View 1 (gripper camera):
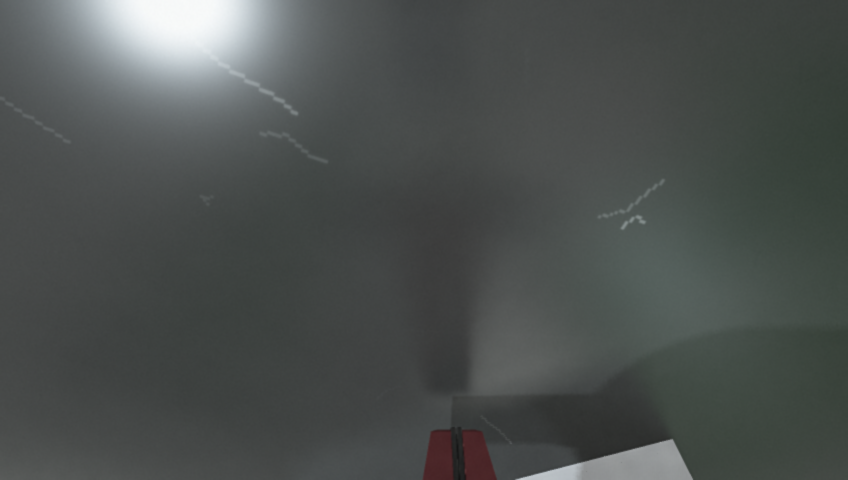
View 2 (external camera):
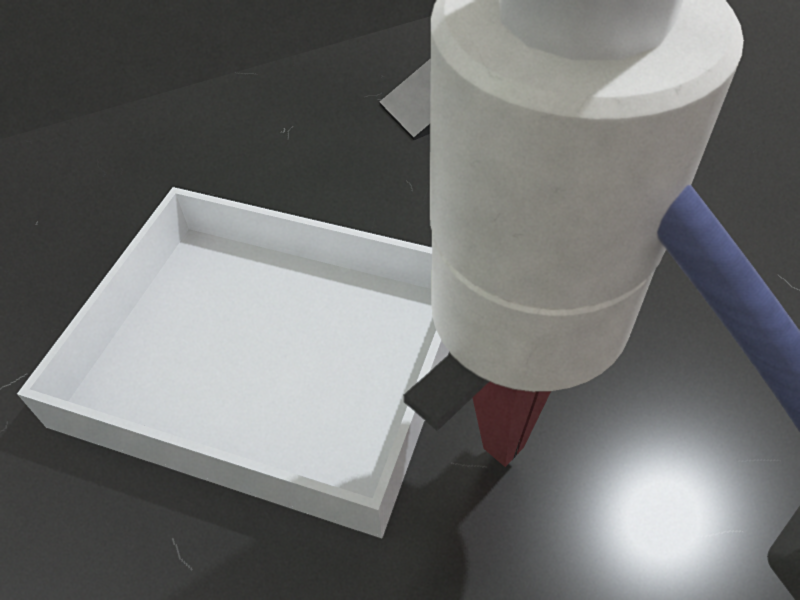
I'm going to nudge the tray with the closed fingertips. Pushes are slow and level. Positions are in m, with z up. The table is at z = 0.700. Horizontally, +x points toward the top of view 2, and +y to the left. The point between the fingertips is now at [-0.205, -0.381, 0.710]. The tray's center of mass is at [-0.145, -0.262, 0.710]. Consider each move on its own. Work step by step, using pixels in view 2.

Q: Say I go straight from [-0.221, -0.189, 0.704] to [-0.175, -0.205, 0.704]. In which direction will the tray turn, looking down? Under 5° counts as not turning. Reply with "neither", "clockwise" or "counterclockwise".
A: Center of mass: [266, 347]
Path: [94, 491] to [147, 405]
Looking along the push, its line passes 0.045 m left of the center of mass.
Pushing on the left turns it clockwise.
Answer: clockwise

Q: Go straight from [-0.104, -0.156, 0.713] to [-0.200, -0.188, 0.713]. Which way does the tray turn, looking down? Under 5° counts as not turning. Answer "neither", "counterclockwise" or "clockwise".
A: Center of mass: [266, 347]
Path: [83, 286] to [96, 442]
Looking along the push, its line passes 0.088 m right of the center of mass.
Pushing on the right turns it counterclockwise.
Answer: counterclockwise

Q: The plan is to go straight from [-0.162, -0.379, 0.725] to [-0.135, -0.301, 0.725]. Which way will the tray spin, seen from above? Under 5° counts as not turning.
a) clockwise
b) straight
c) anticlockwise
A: Center of mass: [266, 347]
Path: [495, 355] to [338, 314]
Looking along the push, its line passes 0.022 m right of the center of mass.
Pushing on the right turns it counterclockwise.
Answer: c

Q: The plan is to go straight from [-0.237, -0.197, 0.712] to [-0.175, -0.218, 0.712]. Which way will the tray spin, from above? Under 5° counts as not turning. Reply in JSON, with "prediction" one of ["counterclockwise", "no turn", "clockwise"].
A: Center of mass: [266, 347]
Path: [96, 518] to [170, 397]
Looking along the push, its line passes 0.032 m left of the center of mass.
Pushing on the left turns it clockwise.
Answer: {"prediction": "clockwise"}

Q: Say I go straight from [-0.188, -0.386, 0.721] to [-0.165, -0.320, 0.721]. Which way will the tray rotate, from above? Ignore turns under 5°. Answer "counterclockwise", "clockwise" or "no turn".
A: Center of mass: [266, 347]
Path: [514, 405] to [374, 367]
Looking along the push, its line passes 0.001 m left of the center of mass.
That leaves almost no lever to turn it.
Answer: no turn

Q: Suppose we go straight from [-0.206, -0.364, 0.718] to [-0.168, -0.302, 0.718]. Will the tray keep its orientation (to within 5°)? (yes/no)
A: Center of mass: [266, 347]
Path: [468, 444] to [338, 376]
Looking along the push, its line passes 0.001 m right of the center of mass.
That leaves almost no lever to turn it.
Answer: yes
